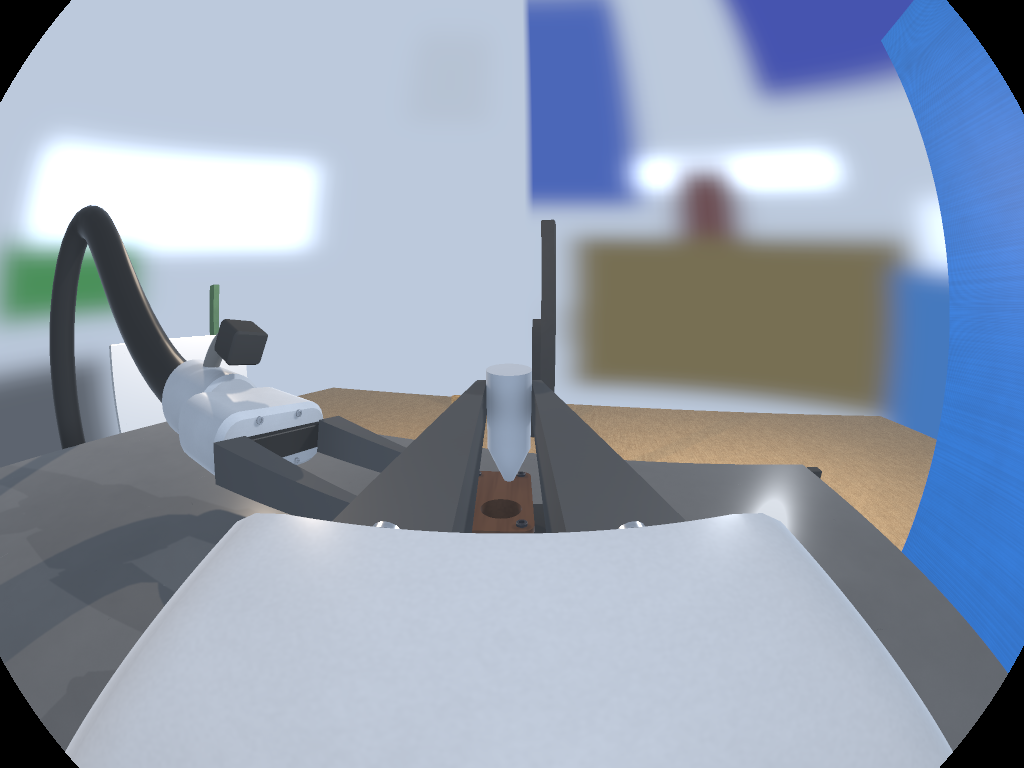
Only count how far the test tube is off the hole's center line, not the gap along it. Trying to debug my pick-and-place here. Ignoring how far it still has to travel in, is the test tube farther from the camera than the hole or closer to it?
Farther

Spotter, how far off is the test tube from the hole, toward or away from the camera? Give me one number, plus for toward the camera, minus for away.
-1.6 mm

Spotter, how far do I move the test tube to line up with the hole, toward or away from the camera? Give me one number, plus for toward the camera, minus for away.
+1.6 mm

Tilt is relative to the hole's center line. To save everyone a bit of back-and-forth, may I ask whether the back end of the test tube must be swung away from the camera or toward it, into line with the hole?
Away

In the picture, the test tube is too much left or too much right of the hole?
Too much right

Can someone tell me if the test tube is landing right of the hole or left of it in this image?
It's landing right of it.

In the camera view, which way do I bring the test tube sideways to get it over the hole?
To the left
